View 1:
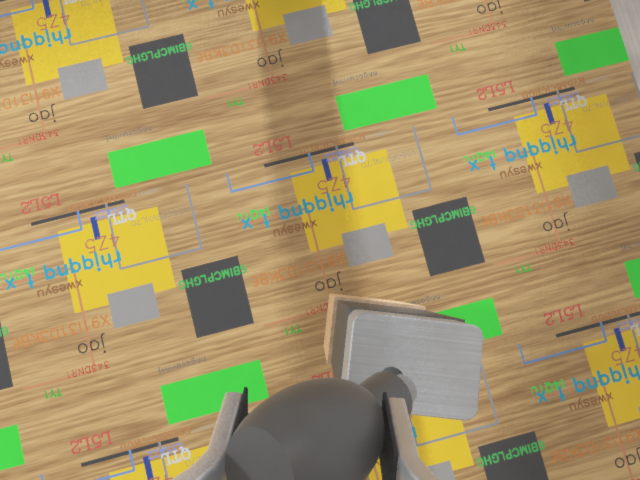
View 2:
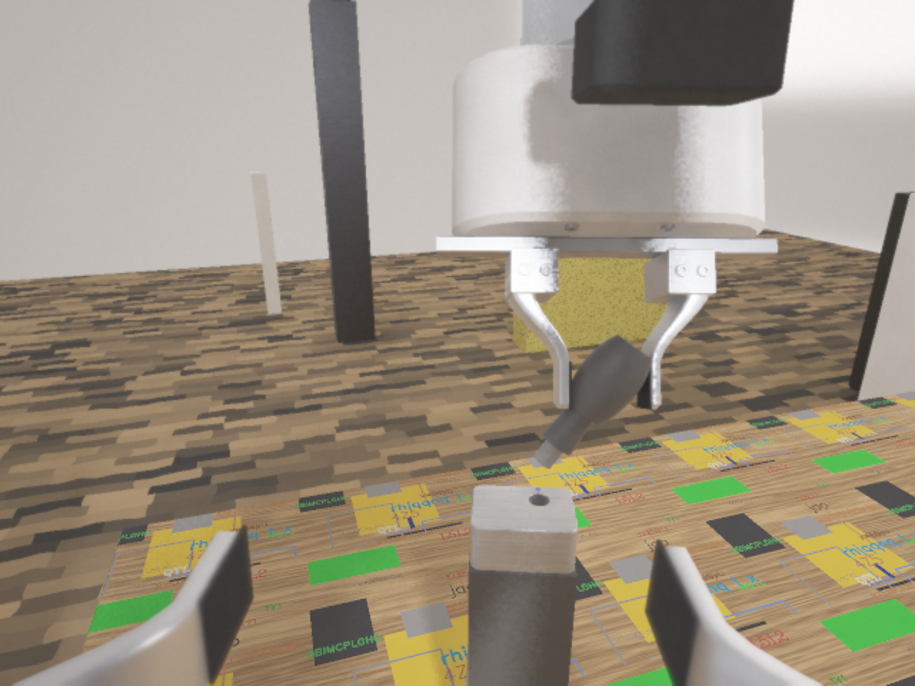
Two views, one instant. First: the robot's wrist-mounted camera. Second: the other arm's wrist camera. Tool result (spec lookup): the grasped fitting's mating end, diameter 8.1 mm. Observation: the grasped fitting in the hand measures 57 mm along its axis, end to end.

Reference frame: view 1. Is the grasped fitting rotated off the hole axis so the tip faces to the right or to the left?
right

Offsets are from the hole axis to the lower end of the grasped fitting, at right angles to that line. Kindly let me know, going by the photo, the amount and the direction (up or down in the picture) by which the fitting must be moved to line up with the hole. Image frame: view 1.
Down, 1.5 mm

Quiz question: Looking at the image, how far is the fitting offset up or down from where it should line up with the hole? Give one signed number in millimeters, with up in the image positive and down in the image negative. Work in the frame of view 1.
+1.5 mm

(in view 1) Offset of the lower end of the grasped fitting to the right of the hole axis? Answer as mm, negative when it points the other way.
-0.1

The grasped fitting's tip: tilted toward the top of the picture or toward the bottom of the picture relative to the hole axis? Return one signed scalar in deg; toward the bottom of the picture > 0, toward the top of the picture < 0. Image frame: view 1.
-3

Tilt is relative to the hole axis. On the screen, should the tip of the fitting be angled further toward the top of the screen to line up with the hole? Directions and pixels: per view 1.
No

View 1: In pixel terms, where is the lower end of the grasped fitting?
(403, 389)

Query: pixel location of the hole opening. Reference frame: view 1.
(391, 380)

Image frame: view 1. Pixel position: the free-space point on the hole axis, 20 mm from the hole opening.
(404, 396)

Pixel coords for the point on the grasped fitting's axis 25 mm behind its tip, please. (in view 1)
(355, 417)

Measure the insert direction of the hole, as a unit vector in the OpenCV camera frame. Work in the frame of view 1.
[-0.02, 0.09, 1.00]

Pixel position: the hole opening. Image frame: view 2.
(539, 499)

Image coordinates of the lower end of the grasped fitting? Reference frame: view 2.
(541, 461)

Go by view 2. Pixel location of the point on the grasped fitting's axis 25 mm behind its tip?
(581, 413)

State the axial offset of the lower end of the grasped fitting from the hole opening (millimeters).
18.6

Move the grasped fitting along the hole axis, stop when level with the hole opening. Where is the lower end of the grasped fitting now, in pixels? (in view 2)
(539, 501)

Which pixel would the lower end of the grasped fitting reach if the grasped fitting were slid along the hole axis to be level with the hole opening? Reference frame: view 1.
(391, 376)
